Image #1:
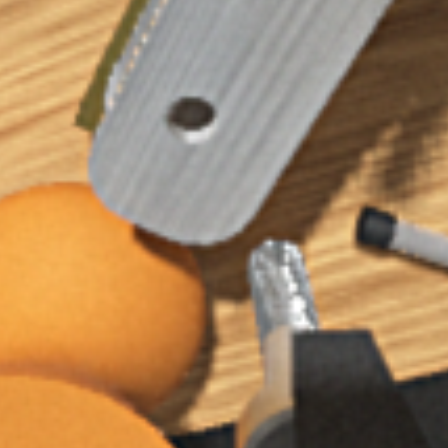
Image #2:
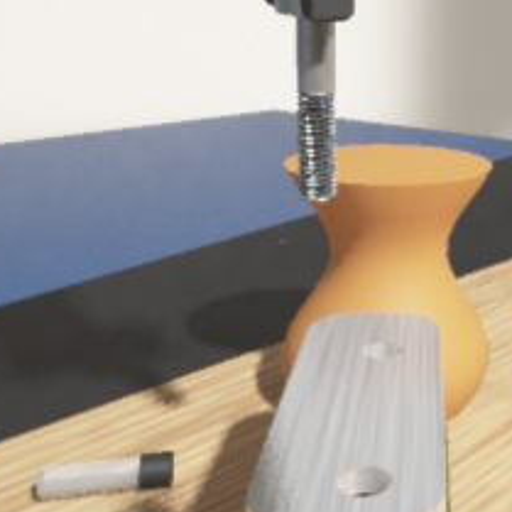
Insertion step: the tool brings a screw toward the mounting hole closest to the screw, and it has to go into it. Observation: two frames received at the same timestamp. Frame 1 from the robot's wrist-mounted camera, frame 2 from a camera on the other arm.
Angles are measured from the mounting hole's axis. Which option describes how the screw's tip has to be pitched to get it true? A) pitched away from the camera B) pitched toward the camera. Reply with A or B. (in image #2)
B

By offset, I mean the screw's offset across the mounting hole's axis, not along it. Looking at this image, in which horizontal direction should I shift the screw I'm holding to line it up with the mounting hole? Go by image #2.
To the right.

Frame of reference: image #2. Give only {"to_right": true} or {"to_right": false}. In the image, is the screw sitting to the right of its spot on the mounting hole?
{"to_right": false}
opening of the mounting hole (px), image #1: x=191, y=119
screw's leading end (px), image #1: x=276, y=264
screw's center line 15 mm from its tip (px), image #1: x=284, y=308
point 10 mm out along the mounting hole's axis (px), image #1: x=189, y=140
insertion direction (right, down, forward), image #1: [0.04, -0.69, 0.72]
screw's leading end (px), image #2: x=317, y=195
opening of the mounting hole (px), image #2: x=382, y=350
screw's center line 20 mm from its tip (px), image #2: x=316, y=121
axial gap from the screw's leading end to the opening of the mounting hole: 43.5 mm
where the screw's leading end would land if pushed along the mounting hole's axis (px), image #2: x=317, y=351
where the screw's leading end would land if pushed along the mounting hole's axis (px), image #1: x=267, y=151
